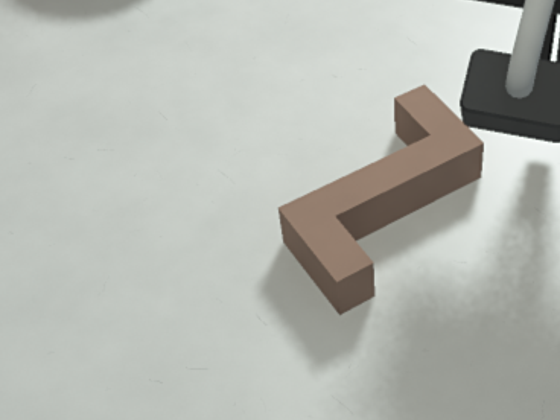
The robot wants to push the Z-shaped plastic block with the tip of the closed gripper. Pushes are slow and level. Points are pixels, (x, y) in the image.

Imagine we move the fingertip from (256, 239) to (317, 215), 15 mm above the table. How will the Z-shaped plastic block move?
It slides along with almost no turn.
